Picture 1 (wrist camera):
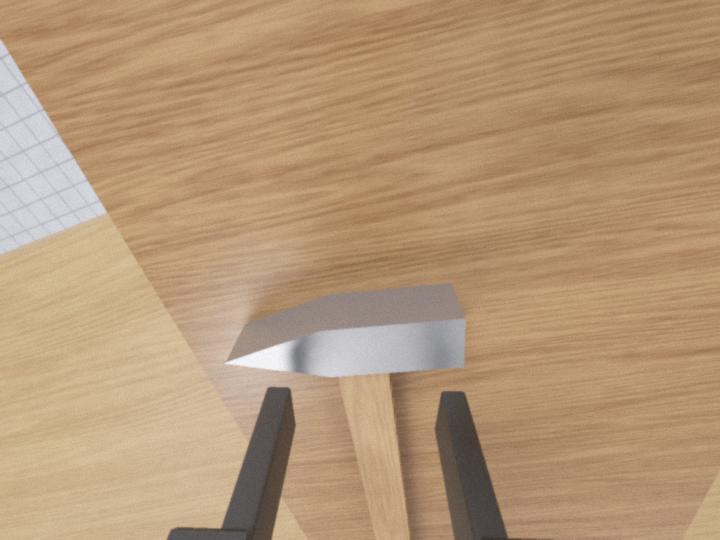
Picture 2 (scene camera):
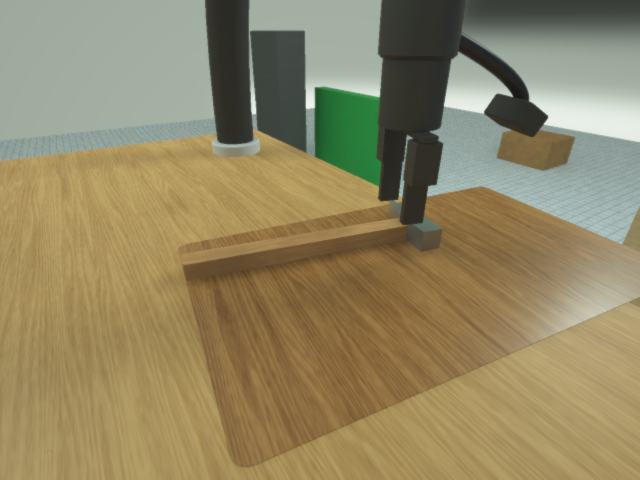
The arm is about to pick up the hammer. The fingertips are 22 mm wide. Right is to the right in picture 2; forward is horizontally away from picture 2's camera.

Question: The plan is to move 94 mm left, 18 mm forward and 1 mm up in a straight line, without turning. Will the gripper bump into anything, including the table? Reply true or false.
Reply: false
